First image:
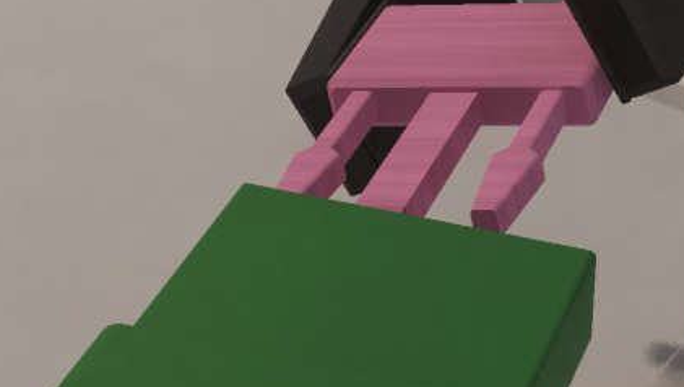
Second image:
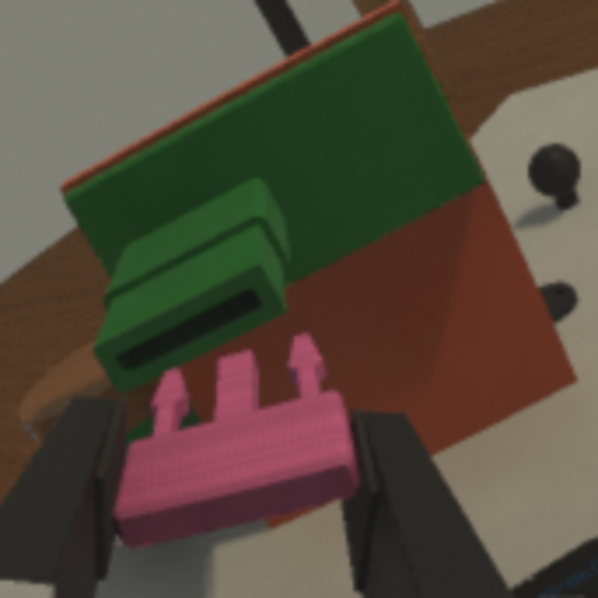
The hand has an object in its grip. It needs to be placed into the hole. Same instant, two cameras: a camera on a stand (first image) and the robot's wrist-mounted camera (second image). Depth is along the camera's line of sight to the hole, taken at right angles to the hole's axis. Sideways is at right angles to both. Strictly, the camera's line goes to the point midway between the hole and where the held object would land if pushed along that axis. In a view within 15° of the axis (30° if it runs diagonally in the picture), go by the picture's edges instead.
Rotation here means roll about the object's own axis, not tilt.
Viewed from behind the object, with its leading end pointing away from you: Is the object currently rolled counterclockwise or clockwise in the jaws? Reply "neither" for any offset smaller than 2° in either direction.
counterclockwise
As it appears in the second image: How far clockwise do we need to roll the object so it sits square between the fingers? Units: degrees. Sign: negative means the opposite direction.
20
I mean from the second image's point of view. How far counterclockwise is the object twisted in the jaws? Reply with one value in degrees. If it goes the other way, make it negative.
20
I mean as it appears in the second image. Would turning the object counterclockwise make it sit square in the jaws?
no
